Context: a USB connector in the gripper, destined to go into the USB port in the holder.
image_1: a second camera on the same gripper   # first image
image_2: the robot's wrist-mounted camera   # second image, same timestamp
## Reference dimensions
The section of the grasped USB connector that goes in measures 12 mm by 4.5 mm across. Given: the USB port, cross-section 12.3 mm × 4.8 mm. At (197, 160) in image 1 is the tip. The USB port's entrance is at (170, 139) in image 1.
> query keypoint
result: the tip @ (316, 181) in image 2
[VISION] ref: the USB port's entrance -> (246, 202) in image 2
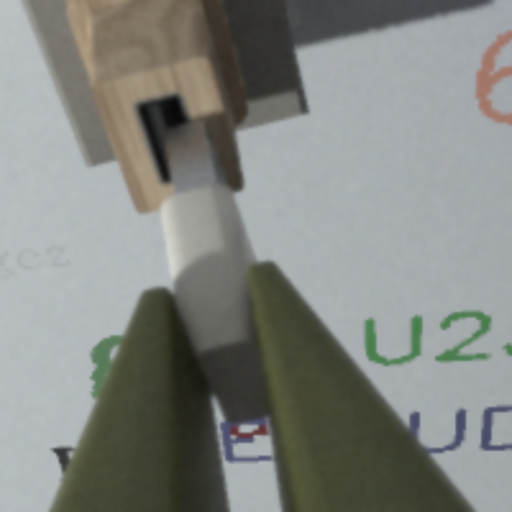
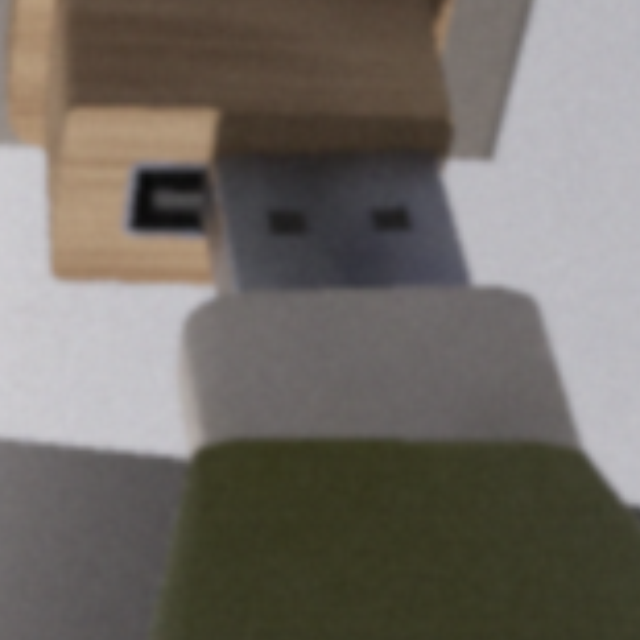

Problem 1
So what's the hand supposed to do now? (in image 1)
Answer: Tilt the USB connector's rear end 3° to the near side, pivoting on its tip. Shift the USB connector 2.5 mm left and 3.1 mm to the near side. Then push it straight in.

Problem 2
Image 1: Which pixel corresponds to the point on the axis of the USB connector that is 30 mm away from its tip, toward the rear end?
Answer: (239, 381)

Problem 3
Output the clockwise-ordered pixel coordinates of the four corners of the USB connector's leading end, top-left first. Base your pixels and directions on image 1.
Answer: (162, 129), (203, 117), (229, 189), (190, 200)

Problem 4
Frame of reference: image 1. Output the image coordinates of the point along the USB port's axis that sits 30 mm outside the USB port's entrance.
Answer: (197, 351)

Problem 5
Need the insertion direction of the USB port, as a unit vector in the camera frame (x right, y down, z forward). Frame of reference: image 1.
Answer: [0.02, -0.72, 0.69]

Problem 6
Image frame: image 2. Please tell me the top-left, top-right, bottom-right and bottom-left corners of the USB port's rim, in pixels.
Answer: (136, 165), (369, 172), (355, 238), (127, 231)

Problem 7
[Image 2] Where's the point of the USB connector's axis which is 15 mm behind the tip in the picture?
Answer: (364, 382)

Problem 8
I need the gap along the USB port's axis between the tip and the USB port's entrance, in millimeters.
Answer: 0.5 mm

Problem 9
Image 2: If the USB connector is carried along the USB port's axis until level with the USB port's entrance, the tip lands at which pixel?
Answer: (316, 174)

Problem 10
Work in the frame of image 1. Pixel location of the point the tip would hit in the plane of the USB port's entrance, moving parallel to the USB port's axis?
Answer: (196, 157)

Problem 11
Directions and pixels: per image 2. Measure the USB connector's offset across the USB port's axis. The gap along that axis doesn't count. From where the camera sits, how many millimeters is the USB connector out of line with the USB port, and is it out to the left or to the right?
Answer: 3.8 mm, to the right

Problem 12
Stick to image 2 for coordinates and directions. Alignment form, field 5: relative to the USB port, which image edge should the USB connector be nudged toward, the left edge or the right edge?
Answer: Left edge
